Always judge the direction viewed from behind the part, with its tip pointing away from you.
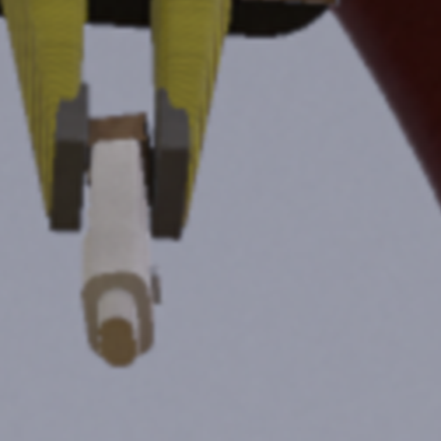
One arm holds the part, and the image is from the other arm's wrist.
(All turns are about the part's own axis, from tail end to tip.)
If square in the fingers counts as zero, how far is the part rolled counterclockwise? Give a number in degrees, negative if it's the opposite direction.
-11

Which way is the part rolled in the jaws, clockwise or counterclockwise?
clockwise
